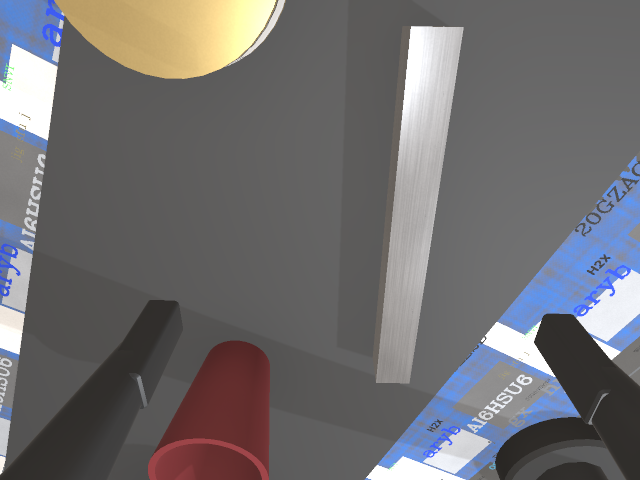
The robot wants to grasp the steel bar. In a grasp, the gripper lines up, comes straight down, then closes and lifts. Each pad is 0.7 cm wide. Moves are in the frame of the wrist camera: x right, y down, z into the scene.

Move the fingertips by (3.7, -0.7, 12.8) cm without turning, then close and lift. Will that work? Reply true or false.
true

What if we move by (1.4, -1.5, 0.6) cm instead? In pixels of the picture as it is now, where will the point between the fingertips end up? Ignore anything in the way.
(411, 260)

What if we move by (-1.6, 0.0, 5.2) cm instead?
(303, 294)
